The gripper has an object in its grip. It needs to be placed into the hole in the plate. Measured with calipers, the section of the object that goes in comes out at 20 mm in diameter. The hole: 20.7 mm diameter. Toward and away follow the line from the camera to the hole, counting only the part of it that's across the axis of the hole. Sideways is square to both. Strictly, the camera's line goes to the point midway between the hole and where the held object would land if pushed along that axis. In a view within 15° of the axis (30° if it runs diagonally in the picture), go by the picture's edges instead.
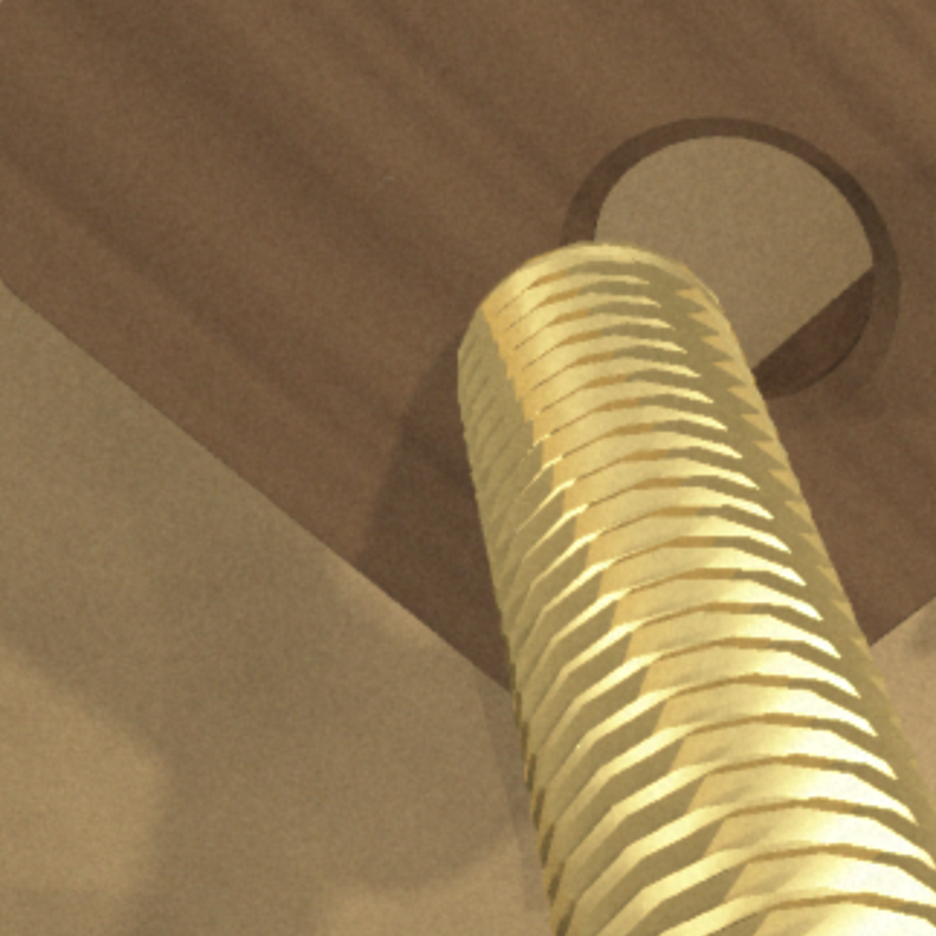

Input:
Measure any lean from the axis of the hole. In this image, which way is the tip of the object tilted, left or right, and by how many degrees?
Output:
Left, 15.6 degrees
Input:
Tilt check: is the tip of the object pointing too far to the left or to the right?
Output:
left
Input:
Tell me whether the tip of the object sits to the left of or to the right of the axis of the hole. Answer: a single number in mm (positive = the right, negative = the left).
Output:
-7
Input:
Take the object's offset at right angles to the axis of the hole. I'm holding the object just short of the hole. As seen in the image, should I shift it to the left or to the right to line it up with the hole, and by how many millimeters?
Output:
To the right, 7 mm
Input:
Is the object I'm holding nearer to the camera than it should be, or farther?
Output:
It's farther than it should be.
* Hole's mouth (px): [730, 283]
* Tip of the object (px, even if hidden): [599, 367]
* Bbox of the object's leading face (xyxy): [467, 247, 726, 481]
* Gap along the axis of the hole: 7 mm
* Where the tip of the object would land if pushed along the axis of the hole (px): [615, 328]
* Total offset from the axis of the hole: 9 mm
